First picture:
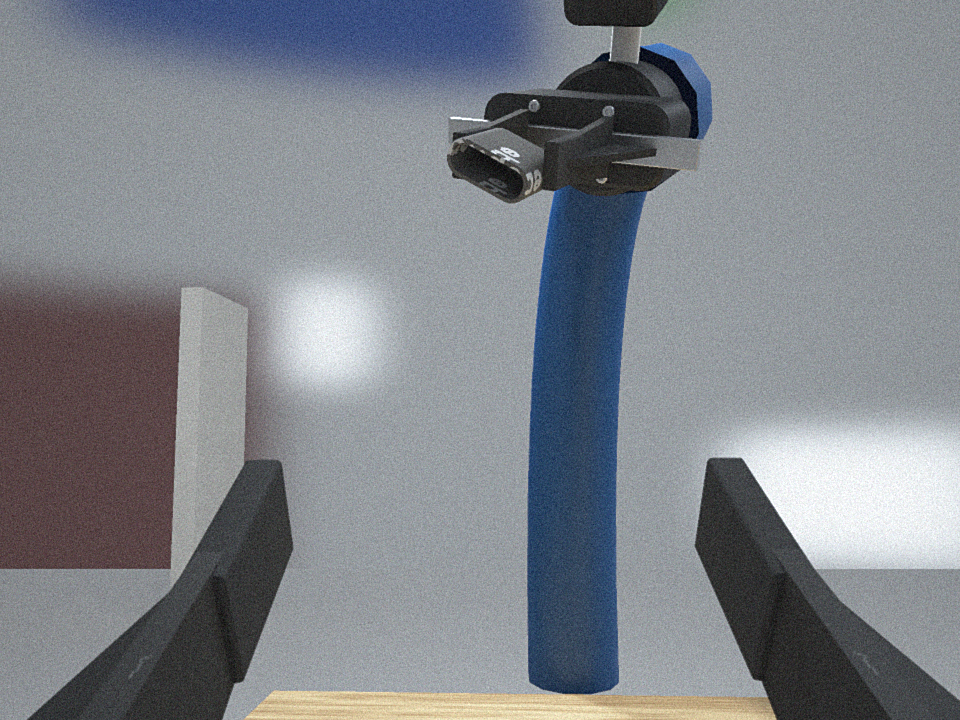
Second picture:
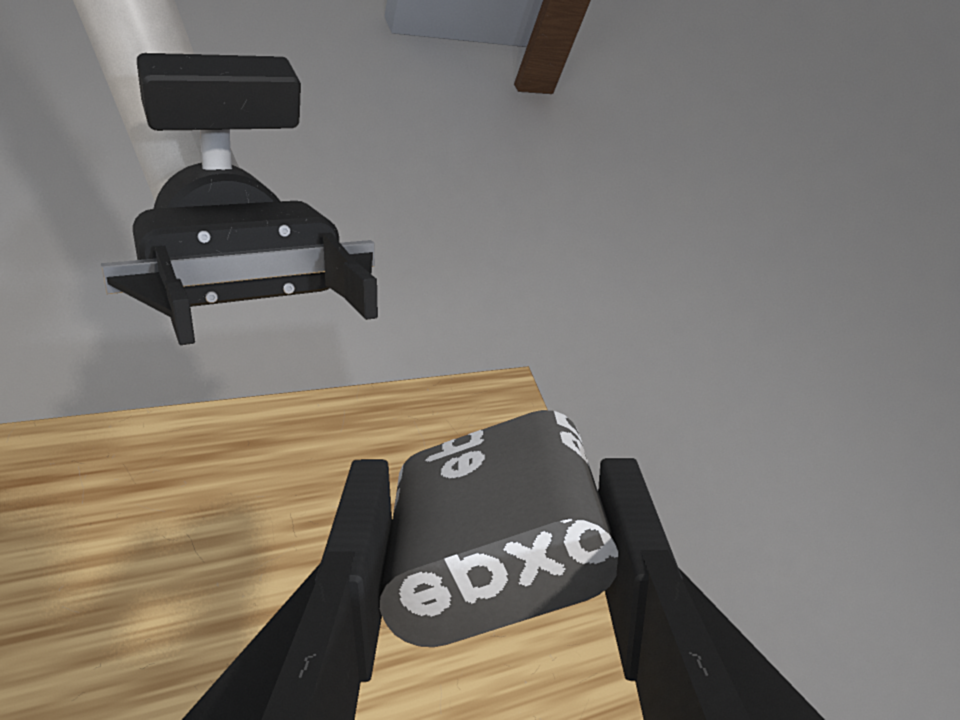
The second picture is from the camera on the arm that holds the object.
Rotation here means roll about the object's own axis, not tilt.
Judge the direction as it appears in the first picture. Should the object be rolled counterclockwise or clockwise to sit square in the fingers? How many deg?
Counterclockwise, 21 deg
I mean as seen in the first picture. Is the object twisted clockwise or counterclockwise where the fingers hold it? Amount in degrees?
Clockwise, 21 deg
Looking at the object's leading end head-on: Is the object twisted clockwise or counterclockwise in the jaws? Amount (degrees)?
Clockwise, 21 deg
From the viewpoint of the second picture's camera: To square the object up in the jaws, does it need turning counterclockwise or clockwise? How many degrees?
Clockwise, 21 deg
